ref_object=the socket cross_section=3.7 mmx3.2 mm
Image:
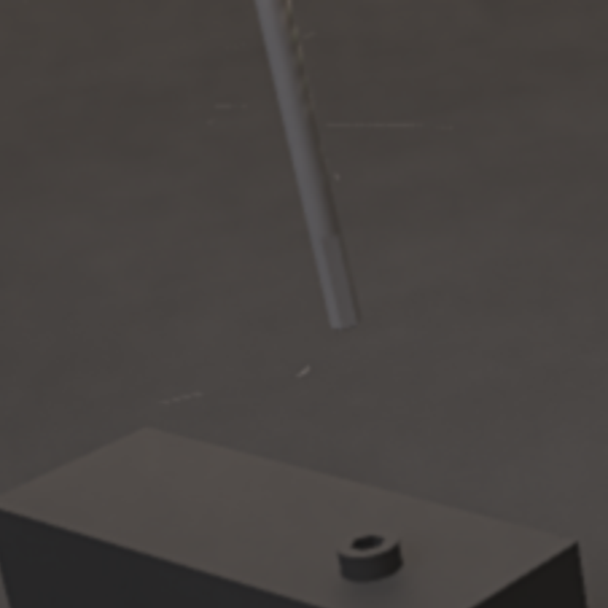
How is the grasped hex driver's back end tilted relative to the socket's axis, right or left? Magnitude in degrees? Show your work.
Leading end at (347, 325)
30 mm back along its center line: (281, 37)
If it were straight, that would be at (295, 34)
The difference has a component of 14.4 px left
At about 10.79 px/mm, that's 14.4 / 10.79 = 1.3 mm
Its back end leans asin(1.3 / 30) = 2° that way, so its leading end points right
So: left, 2°
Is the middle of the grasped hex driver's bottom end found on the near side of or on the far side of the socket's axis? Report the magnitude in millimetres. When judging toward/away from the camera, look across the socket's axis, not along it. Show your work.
Leading end at (347, 325), socket at (367, 542)
Gap along the axis ≈ 21.8 mm
Pushed straight in, it lands at (381, 518)
Its miss has a component of 21.4 px to the far side
Scale that way ≈ 4.06 px/mm
Offset = 21.4 / 4.06 = 5.3 mm
So: far side, 5.3 mm
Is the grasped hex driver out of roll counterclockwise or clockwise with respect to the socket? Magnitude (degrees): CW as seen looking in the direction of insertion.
Hard to tell from this view: probably between 26° clockwise and 14° counterclockwise. A closer look or another angle would help.
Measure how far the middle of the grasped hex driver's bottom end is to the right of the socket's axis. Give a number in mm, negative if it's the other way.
1.9
